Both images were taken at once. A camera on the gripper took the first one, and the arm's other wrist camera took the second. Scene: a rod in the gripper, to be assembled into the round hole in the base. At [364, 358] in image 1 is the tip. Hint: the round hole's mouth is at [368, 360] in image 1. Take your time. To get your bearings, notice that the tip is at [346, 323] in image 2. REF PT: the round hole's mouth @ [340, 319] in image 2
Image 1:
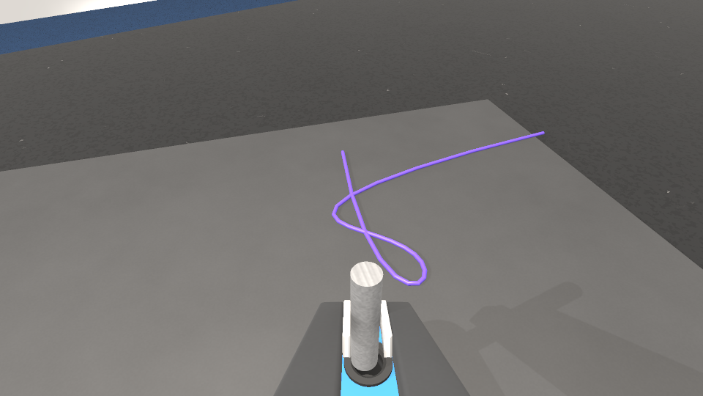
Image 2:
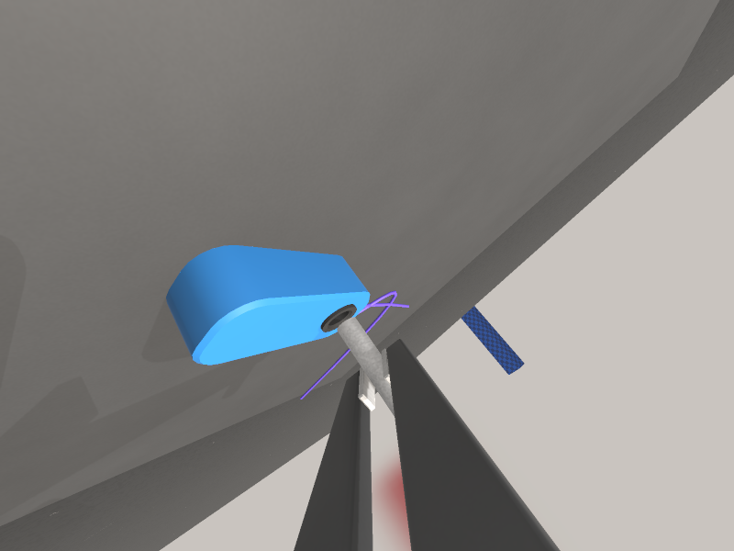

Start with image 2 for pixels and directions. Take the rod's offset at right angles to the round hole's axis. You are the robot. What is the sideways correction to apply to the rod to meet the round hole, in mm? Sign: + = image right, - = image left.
-1 mm

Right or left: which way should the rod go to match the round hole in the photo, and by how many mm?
Left, 1 mm

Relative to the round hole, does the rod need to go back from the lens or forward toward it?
Back from the lens, 1 mm.

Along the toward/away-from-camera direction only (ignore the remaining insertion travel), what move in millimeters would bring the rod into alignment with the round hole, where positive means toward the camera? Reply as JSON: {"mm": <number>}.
{"mm": -1}
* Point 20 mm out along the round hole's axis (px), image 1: [369, 321]
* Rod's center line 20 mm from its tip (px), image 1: [365, 317]
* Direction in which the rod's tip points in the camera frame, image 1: [0.00, 0.78, 0.62]
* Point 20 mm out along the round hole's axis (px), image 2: [371, 366]
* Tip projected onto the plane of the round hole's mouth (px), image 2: [341, 317]
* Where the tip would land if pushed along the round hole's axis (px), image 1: [364, 363]

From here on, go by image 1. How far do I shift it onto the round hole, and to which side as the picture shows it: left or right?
1 mm to the right

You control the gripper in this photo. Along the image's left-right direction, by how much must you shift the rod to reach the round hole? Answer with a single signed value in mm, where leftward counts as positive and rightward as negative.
-1 mm
